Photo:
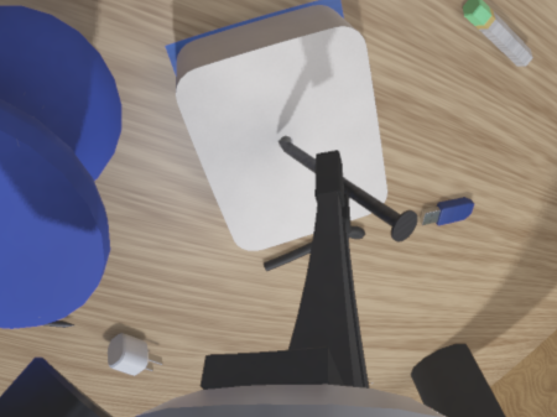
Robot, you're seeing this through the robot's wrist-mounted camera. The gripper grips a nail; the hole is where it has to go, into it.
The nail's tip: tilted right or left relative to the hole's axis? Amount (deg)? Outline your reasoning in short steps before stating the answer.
Tip at (278, 141)
50 mm back along its center line: (352, 191)
If it were straight, that would be at (306, 214)
The difference has a component of 52.0 px right
At about 2.89 px/mm, that's 52.0 / 2.89 = 18.0 mm
Its back end leans asin(18.0 / 50) = 21° that way, so its tip points left
Answer: 21° left
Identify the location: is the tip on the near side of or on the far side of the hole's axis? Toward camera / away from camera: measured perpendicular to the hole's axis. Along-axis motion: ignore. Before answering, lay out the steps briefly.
Tip at (278, 141), hole at (285, 142)
Gap along the axis ≈ 2.9 mm
Pushed straight in, it lands at (277, 137)
Its miss has a component of 7.2 px to the near side
Scale that way ≈ 1.94 px/mm
Offset = 7.2 / 1.94 = 3.7 mm
Answer: Near side
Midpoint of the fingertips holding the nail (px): (332, 172)
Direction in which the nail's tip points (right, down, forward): [-0.58, -0.34, 0.74]
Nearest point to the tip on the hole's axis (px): (287, 145)
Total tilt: 21°
